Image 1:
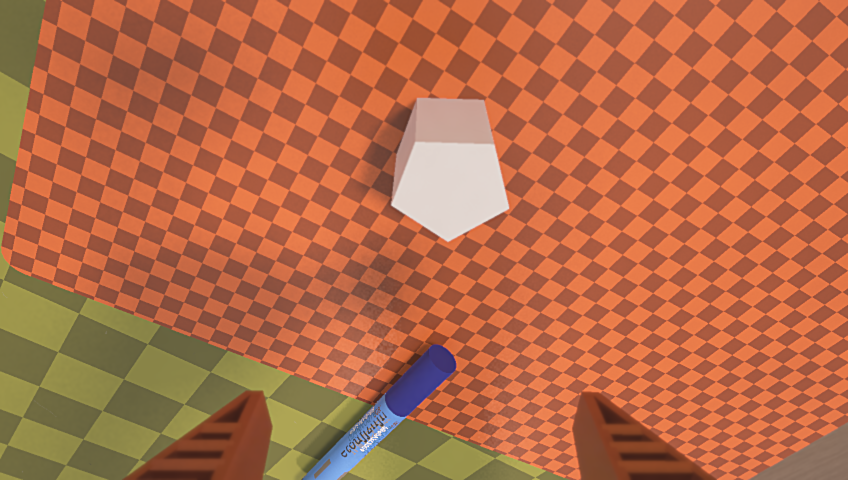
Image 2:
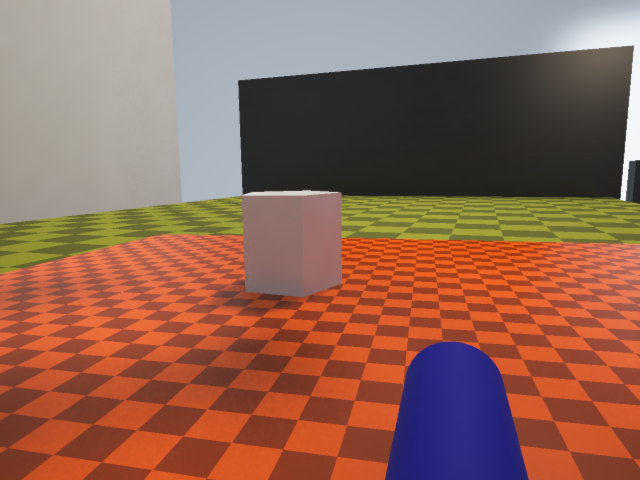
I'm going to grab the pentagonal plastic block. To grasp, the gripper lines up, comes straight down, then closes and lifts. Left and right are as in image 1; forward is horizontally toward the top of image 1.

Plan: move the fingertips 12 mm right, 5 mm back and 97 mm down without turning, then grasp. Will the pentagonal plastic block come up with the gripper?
Yes

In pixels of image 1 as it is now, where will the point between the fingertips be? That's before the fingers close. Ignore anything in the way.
(456, 195)

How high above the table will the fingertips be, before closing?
15 mm
